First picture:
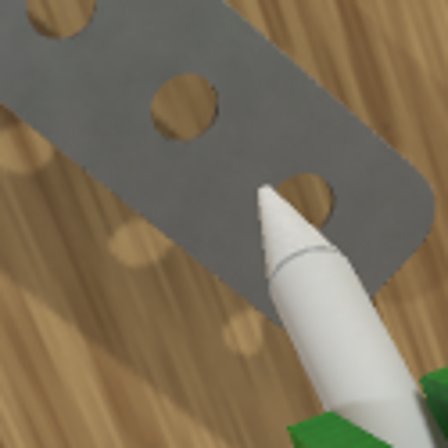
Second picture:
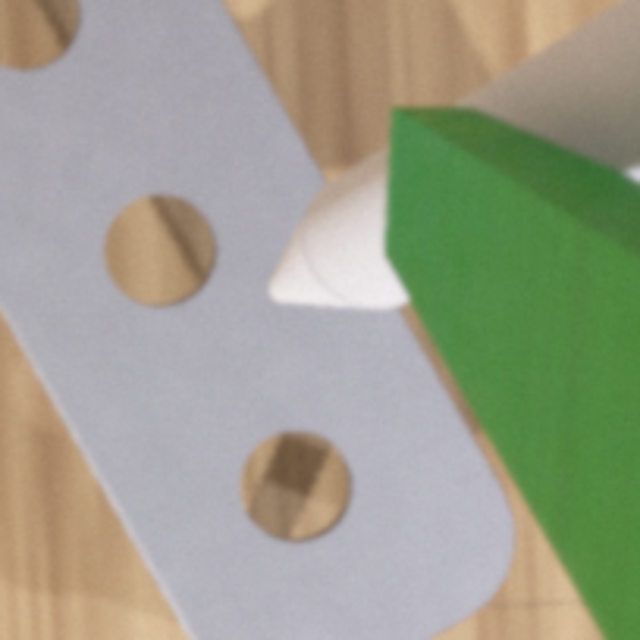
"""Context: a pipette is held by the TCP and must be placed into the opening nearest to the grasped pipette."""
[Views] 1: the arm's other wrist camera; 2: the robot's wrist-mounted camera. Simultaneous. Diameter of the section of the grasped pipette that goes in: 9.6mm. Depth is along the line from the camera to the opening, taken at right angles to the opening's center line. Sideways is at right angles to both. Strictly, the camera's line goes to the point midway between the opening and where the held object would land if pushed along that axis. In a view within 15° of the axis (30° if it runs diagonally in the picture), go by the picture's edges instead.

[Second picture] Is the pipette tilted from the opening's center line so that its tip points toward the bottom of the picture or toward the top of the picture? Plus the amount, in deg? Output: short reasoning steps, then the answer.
Tip at (281, 288)
50 mm back along its center line: (582, 123)
If it were straight, that would be at (515, 415)
The difference has a component of 289.8 px toward the top of the picture
At about 16.71 px/mm, that's 289.8 / 16.71 = 17.3 mm
Its tail end leans asin(17.3 / 50) = 20° that way, so its tip points toward the bottom of the picture
=> down, 20°

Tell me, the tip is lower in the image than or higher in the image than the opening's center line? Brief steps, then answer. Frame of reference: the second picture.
Tip at (281, 288), opening at (160, 250)
Gap along the axis ≈ 36.2 mm
Pushed straight in, it lands at (171, 230)
Its miss has a component of 23.5 px toward the top of the picture
Scale that way ≈ 10.83 px/mm
Offset = 23.5 / 10.83 = 2.2 mm
=> higher

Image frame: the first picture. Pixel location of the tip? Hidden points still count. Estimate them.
(264, 192)

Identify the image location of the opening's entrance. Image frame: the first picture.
(185, 108)

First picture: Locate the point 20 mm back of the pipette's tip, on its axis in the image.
(317, 295)

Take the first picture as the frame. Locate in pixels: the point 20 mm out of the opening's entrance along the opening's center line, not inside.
(227, 143)

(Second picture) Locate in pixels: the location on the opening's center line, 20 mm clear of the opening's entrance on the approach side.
(215, 282)

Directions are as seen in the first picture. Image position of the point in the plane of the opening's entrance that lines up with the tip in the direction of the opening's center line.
(182, 122)

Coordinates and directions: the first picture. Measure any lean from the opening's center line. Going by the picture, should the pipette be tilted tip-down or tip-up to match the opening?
tip-down

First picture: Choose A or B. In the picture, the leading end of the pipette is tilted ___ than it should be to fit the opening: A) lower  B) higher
B
